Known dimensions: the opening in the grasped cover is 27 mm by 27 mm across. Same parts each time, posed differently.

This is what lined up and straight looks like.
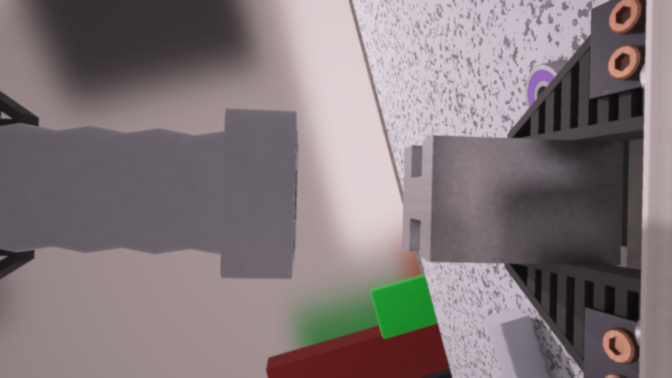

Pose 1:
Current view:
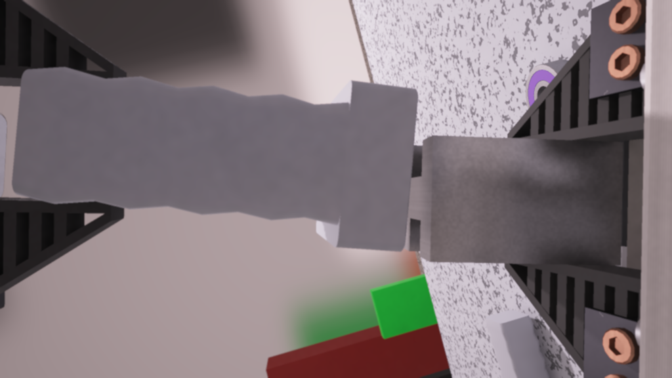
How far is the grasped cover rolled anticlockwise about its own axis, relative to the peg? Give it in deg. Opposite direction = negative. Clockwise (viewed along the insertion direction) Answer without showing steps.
-0.8

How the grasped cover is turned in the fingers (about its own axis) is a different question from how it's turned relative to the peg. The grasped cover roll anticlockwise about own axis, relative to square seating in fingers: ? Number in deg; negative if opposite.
1.1

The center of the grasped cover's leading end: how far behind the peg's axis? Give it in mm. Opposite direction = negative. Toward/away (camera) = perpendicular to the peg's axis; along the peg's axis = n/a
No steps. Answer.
1
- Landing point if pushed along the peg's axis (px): (415, 173)
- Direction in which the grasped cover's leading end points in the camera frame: [0.98, 0.09, 0.16]

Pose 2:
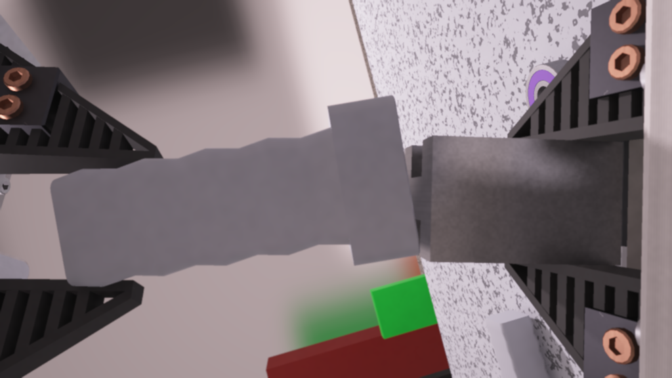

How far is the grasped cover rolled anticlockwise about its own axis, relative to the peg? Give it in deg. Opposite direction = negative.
-1.2

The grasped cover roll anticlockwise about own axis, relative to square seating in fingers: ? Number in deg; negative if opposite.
-25.2

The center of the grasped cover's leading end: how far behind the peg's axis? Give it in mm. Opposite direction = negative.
2
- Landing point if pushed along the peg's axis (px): (414, 176)
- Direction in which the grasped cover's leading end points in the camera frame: [0.99, -0.17, -0.01]

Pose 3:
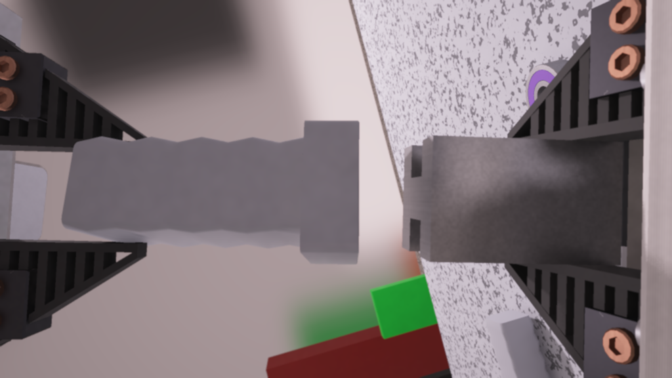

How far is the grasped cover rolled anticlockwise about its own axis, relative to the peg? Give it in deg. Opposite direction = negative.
13.8

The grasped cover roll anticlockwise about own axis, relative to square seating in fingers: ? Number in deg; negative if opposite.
10.6

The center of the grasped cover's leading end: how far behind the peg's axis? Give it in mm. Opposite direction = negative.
18
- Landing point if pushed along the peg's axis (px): (398, 199)
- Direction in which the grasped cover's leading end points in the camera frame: [1.00, 0.01, -0.04]

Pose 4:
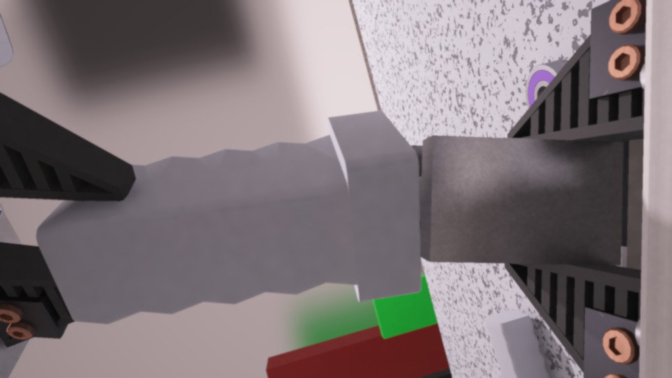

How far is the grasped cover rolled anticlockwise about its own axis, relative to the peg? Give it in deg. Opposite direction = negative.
-25.9

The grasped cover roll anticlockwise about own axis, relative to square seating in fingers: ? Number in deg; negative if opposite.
18.3

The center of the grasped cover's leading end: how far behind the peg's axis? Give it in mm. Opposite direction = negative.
0
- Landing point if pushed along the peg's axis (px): (415, 195)
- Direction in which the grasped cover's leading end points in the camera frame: [0.99, -0.14, 0.06]

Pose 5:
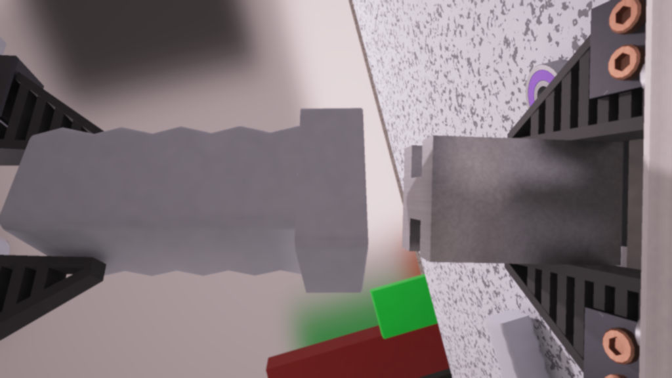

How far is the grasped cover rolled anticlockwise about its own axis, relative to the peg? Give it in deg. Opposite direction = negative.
27.8

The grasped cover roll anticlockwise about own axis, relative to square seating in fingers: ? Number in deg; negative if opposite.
7.2

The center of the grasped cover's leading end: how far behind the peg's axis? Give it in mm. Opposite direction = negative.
1
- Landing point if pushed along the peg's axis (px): (414, 206)
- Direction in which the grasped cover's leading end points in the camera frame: [1.00, -0.01, -0.02]

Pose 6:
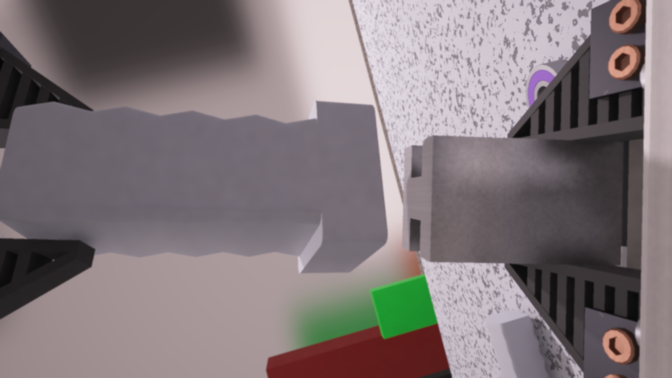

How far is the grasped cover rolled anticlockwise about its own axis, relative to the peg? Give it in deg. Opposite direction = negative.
21.0

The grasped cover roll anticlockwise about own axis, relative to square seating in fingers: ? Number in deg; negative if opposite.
0.2

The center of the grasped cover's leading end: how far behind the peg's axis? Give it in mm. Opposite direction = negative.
7
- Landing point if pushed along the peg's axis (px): (408, 195)
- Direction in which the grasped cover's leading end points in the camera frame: [0.98, 0.03, 0.22]

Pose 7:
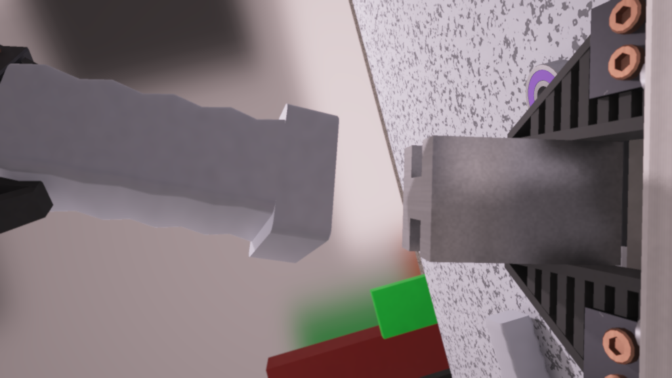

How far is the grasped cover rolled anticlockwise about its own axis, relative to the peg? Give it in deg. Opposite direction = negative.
19.7

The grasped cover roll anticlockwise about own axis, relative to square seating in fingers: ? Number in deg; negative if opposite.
-27.8

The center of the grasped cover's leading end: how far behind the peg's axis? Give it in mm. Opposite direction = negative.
19
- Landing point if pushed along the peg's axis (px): (398, 196)
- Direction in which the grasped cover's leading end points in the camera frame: [0.94, 0.18, 0.28]
